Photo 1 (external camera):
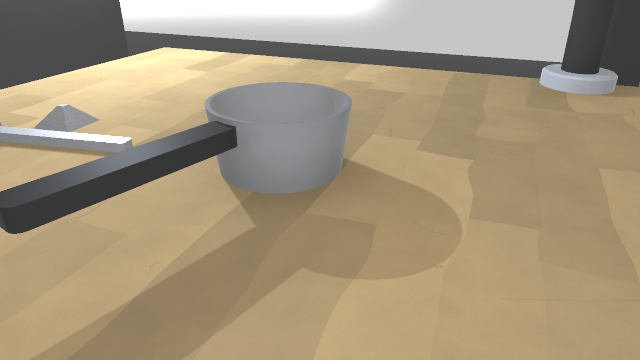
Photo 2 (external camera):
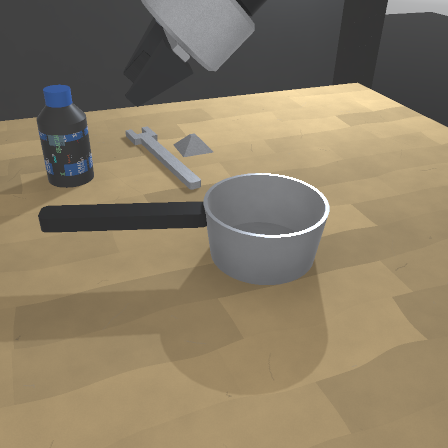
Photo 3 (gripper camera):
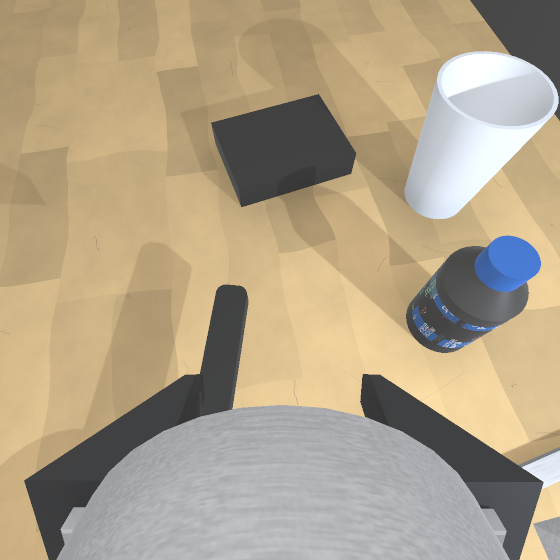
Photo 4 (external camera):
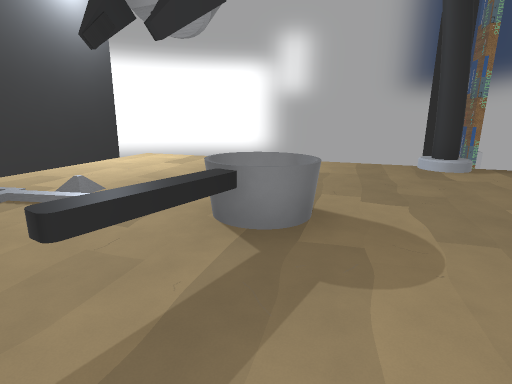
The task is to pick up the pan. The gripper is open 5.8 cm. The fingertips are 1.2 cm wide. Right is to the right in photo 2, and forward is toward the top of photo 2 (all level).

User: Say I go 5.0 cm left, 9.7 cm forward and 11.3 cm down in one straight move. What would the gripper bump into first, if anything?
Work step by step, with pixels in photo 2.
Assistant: Path of the gripper's tip: (129, 88) to (107, 159)
Height above the table: 14.4 cm to 3.1 cm
Nothing is in the way.
Answer: Nothing
